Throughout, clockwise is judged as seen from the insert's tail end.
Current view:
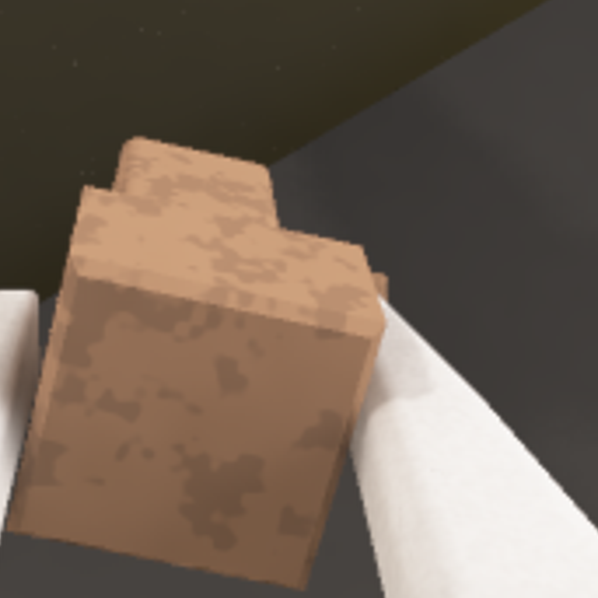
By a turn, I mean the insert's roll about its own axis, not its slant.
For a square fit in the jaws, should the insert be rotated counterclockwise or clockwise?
counterclockwise

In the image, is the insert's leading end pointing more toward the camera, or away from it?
away

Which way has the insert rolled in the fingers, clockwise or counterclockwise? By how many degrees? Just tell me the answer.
clockwise, 13 degrees
